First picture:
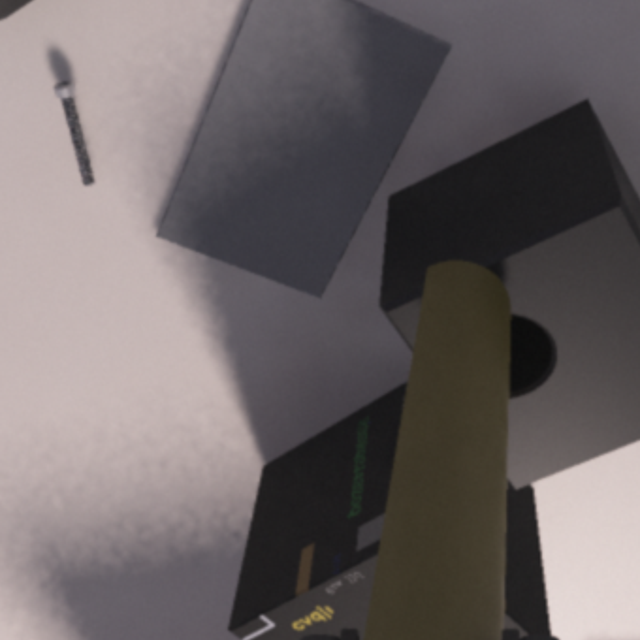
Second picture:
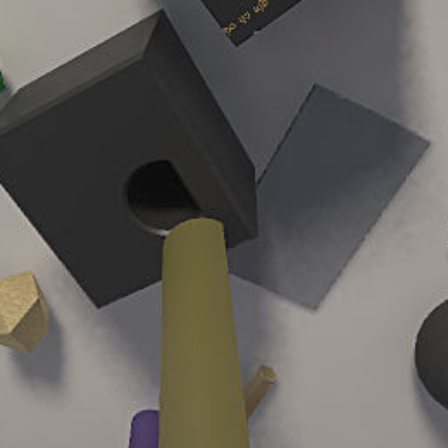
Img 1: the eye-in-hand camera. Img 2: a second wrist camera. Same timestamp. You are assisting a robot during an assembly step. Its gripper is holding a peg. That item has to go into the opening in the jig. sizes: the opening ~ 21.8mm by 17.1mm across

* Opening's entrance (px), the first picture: [502, 357]
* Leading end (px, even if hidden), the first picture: [458, 302]
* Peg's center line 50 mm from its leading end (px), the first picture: [438, 482]
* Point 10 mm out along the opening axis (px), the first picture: [505, 389]
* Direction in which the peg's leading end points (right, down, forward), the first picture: [0.07, -0.46, 0.89]
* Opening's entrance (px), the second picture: [165, 198]
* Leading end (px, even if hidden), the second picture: [200, 247]
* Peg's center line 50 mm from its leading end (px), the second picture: [209, 379]
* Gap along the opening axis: 0.9 mm
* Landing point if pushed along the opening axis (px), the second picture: [200, 246]
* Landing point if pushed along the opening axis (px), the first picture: [458, 299]
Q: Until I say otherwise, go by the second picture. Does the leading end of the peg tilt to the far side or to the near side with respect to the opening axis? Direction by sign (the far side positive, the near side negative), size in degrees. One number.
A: -2
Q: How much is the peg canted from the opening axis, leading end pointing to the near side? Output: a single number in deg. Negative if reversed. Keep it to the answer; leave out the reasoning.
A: +2
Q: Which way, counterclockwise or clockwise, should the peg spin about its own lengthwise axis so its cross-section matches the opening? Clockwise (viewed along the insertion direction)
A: Counterclockwise
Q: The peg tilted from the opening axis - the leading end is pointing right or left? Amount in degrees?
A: Left, 5 degrees
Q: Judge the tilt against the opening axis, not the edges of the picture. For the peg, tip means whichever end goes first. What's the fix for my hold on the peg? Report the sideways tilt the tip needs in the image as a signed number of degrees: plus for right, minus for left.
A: 5°
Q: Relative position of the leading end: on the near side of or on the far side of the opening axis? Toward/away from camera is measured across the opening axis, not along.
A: Far side
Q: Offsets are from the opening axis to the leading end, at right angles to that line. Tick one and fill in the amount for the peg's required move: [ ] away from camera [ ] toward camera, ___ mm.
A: Toward camera, 13.8 mm
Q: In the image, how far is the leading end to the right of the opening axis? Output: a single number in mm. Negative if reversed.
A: +11.6
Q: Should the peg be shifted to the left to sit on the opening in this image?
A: Yes
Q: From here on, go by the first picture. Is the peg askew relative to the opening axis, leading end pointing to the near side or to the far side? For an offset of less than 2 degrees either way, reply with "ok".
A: Far side
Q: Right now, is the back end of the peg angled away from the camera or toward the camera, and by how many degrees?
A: Toward the camera, 3 degrees
